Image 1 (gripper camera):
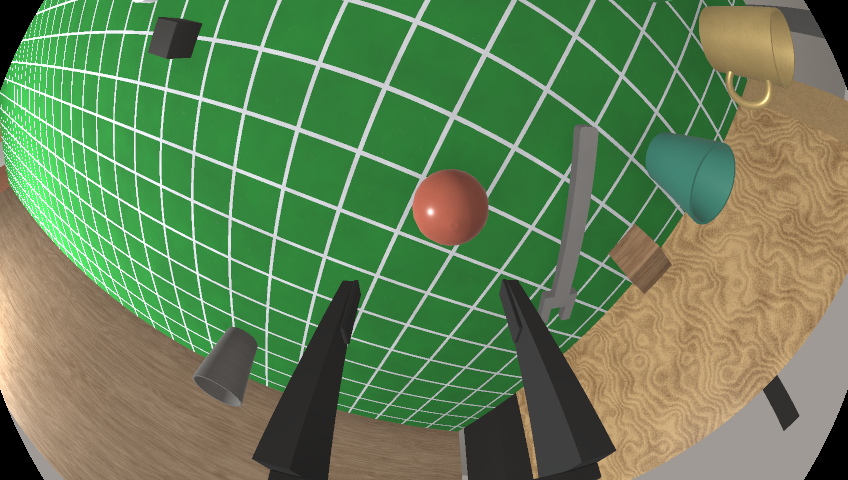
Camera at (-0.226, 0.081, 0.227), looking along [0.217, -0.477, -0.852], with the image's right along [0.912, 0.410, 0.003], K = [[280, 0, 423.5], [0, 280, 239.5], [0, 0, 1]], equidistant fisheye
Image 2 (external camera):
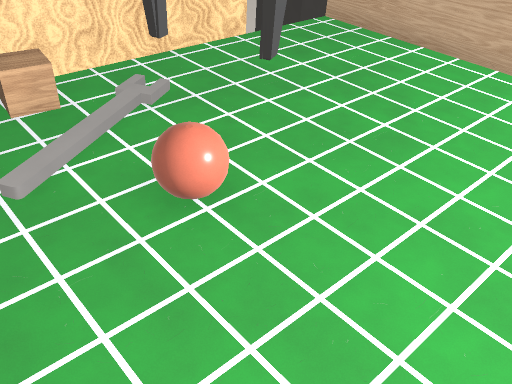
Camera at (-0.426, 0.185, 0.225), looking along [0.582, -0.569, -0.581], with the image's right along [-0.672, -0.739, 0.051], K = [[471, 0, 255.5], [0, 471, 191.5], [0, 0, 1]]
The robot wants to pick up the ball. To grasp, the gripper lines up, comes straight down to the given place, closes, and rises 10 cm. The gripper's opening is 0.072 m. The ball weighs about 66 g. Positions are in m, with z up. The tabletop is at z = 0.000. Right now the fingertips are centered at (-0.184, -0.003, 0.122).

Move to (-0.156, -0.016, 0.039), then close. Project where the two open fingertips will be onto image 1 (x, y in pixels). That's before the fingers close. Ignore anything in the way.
(407, 241) and (496, 240)

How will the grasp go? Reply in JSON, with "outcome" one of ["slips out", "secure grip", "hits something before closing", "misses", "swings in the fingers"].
{"outcome": "slips out"}
